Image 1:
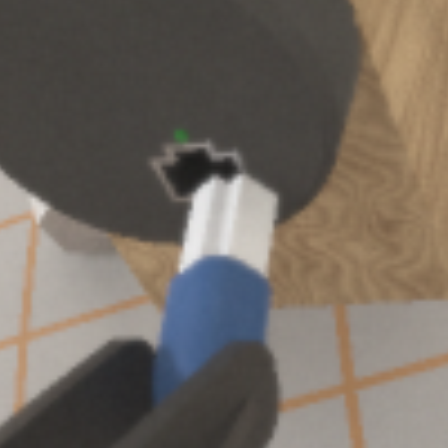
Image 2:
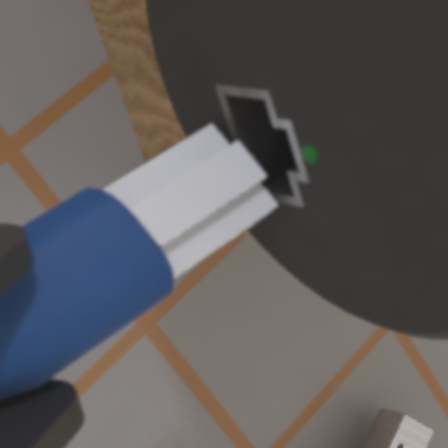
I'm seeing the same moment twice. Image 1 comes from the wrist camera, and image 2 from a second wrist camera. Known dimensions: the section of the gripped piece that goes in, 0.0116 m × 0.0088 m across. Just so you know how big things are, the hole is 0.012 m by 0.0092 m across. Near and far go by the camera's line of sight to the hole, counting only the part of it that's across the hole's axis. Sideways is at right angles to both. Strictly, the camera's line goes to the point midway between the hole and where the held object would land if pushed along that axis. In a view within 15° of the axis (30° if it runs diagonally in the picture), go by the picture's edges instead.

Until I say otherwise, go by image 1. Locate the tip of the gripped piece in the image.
(235, 202)
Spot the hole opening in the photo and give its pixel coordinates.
(204, 177)
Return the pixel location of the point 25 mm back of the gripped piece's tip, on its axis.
(210, 348)
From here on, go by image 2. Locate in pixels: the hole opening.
(260, 145)
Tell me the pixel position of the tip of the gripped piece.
(235, 173)
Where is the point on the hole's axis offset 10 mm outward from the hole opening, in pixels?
(185, 182)
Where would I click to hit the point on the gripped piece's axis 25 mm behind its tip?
(45, 296)
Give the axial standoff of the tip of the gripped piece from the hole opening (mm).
1.1 mm
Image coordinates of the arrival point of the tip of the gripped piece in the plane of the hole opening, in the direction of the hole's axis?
(243, 169)
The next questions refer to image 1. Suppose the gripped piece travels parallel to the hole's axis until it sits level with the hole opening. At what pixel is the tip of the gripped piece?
(237, 196)
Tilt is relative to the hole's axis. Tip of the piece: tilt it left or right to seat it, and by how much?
Right by 5°
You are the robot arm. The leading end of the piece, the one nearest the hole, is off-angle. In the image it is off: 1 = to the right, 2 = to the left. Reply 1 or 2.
2
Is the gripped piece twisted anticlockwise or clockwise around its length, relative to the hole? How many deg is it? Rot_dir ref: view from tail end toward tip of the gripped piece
Anticlockwise, 30°
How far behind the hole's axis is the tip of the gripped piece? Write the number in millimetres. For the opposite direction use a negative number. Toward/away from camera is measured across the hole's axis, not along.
1.8
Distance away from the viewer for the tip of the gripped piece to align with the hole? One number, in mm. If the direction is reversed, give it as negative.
-1.8
